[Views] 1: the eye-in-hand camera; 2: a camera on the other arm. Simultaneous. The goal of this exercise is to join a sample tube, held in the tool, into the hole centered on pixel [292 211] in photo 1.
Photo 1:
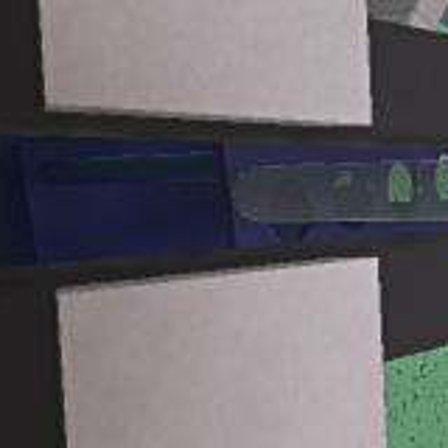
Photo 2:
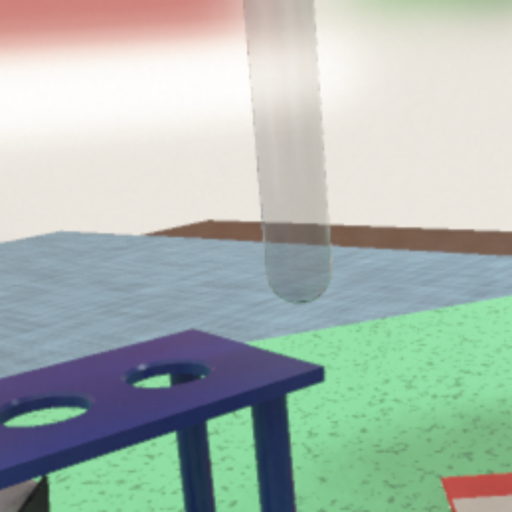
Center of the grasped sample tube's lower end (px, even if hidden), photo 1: [241, 194]
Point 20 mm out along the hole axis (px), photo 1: [385, 210]
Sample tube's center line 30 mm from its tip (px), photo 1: [396, 190]
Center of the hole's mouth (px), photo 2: [168, 372]
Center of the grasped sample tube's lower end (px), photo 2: [301, 302]
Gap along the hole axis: 6.4 mm
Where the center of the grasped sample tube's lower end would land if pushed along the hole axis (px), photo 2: [304, 346]
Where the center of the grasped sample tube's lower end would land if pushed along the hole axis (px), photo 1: [209, 195]

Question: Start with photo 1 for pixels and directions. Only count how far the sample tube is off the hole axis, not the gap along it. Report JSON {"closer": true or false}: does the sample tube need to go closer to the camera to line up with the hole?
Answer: {"closer": false}

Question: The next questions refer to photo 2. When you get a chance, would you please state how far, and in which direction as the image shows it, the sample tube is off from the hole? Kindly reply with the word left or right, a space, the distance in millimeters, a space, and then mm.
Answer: right 19.1 mm

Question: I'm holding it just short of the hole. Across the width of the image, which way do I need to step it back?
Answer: To the left.
